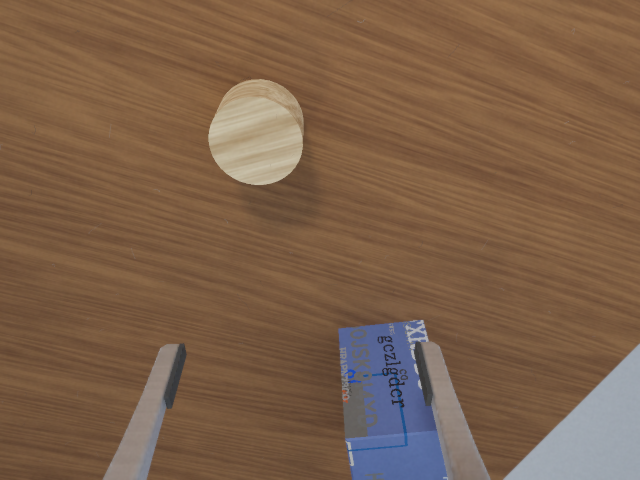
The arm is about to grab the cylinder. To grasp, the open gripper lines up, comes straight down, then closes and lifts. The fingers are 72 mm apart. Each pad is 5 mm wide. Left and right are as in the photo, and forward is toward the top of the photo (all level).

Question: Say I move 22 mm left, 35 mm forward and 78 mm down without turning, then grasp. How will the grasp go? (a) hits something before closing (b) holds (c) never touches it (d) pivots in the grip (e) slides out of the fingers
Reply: b

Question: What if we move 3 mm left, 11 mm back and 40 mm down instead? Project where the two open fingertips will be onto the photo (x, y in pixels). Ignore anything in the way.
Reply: (203, 293) and (387, 291)

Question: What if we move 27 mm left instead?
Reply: (99, 349) and (328, 347)
